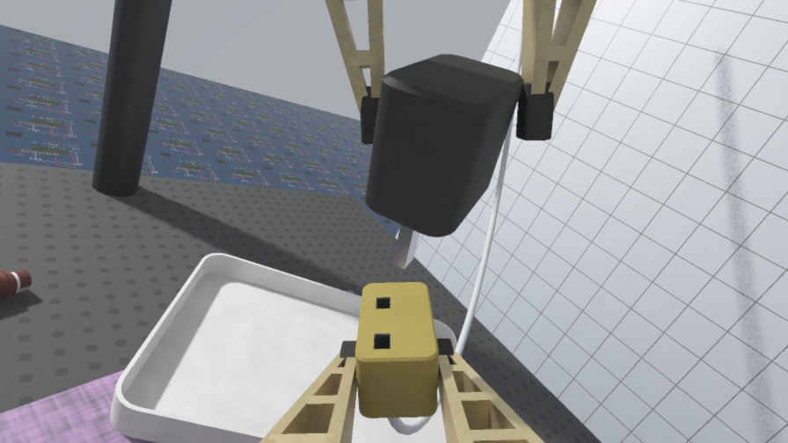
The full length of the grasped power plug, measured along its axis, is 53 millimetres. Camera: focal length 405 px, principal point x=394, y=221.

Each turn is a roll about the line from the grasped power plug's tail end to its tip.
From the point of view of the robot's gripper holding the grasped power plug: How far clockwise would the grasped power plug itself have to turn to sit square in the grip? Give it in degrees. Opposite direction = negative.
-29
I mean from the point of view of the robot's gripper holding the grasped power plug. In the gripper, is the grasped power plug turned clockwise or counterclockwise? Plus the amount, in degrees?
29° clockwise
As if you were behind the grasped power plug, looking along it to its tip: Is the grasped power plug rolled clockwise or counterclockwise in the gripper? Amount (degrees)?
29° clockwise
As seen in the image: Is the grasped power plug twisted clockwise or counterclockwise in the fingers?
Clockwise
